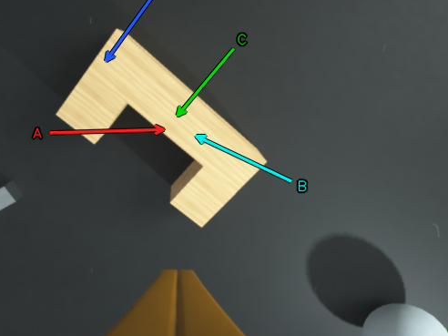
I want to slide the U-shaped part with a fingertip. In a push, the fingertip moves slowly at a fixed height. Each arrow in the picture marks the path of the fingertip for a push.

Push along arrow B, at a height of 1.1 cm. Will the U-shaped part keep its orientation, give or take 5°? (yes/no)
yes
